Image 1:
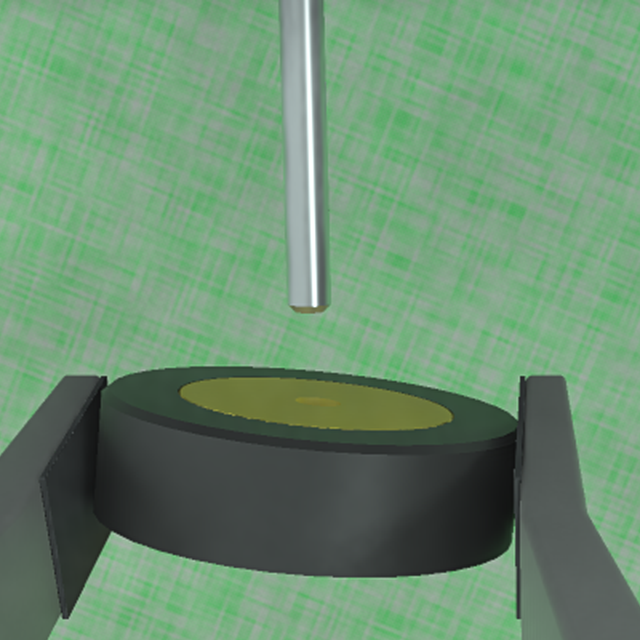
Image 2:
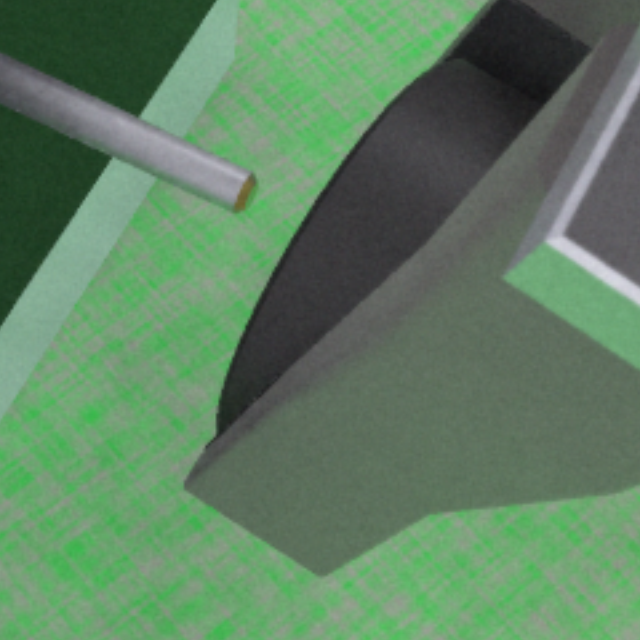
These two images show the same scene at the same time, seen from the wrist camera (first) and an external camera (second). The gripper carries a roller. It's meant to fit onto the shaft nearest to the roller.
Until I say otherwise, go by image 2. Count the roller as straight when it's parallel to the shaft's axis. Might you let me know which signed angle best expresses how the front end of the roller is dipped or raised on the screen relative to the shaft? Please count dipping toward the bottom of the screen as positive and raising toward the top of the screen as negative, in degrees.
-6°
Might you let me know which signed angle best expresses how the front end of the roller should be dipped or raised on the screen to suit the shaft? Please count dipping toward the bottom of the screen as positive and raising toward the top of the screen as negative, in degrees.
+6°
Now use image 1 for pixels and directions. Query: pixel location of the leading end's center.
(318, 401)
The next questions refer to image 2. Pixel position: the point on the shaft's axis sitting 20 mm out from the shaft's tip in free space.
(435, 283)
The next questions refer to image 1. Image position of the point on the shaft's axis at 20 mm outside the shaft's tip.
(314, 497)
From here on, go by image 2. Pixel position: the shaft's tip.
(251, 196)
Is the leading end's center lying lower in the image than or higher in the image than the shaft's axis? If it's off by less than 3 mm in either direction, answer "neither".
neither
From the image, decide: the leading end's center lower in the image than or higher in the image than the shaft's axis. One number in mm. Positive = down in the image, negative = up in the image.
1.7
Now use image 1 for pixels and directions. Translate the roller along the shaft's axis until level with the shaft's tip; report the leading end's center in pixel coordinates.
(315, 308)
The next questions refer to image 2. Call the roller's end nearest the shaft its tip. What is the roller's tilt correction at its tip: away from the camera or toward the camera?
The tip needs 4° toward the camera.
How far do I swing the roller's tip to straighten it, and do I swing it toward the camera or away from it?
4°, toward the camera
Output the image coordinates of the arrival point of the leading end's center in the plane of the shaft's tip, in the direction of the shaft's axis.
(250, 214)
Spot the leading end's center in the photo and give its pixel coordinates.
(341, 257)
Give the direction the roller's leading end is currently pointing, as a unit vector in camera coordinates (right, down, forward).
[-0.82, -0.52, 0.23]
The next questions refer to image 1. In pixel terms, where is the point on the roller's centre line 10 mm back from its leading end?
(309, 491)
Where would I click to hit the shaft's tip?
(309, 311)
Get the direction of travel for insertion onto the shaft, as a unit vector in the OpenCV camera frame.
[0.00, -0.99, -0.17]
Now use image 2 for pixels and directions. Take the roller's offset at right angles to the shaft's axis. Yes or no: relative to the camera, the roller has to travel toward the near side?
Yes
